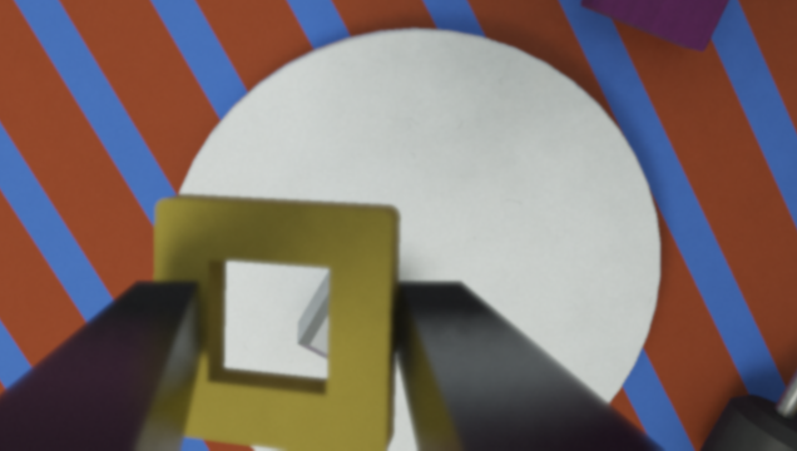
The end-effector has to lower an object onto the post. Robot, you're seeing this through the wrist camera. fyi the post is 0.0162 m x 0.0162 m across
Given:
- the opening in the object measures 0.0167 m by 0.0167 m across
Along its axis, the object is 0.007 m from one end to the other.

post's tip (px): (348, 334)
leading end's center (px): (282, 314)
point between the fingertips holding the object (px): (299, 317)
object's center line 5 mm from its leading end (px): (271, 323)
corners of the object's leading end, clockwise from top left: (175, 192), (401, 204), (394, 443), (172, 415)
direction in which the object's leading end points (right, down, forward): [0.27, -0.05, 0.96]
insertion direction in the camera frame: [-0.01, -0.21, 0.98]
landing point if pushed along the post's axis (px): (287, 203)

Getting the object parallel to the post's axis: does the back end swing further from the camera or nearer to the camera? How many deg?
further, 10°

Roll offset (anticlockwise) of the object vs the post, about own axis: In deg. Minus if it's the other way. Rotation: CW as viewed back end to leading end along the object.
+29

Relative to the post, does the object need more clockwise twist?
Yes.

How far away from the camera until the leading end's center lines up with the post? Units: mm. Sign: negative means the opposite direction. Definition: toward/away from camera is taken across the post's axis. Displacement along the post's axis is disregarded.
+29.7

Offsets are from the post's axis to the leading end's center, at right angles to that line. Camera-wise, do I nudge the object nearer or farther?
farther

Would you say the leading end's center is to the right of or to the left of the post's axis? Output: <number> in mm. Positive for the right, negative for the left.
-11.1

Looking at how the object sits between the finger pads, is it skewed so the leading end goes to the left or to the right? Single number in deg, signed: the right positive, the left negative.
+16

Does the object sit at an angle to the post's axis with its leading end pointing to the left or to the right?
right

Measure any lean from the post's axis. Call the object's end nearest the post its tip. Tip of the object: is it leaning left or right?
Right.
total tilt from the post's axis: 18°
